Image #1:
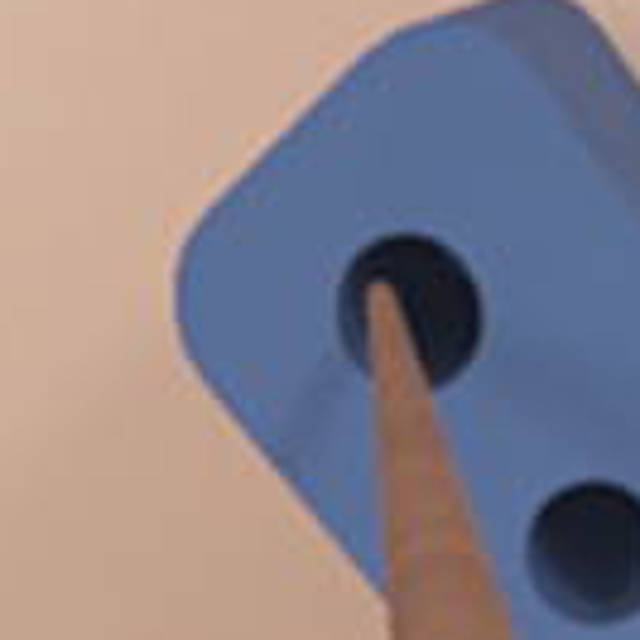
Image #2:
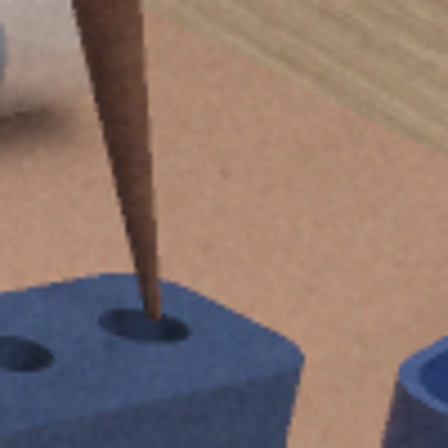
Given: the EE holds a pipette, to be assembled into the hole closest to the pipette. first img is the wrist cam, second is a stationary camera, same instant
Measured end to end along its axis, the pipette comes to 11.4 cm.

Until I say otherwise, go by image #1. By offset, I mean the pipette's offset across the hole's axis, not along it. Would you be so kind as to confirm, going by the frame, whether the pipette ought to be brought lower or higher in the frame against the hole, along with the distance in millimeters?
Lower, 1 mm

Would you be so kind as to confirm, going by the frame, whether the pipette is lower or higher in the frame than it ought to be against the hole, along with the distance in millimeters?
Higher, 1 mm

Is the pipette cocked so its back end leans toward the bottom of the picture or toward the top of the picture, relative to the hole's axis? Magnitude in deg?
down, 17.2 deg

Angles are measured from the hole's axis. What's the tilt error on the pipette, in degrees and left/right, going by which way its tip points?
12.9° left

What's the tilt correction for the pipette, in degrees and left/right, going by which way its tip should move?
12.9° right

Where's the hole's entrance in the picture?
[409, 315]

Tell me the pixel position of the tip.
[380, 296]

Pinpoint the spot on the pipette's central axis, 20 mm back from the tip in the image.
[411, 444]

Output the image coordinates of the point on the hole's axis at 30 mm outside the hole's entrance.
[336, 395]

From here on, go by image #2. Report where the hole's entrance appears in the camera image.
[143, 325]

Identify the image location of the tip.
[154, 316]

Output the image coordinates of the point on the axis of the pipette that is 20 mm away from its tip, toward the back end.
[132, 172]

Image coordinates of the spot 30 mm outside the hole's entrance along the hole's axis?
[192, 76]

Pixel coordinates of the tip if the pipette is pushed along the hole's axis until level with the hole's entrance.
[153, 320]

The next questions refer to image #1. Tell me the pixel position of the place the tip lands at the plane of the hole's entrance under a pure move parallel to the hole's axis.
[381, 295]
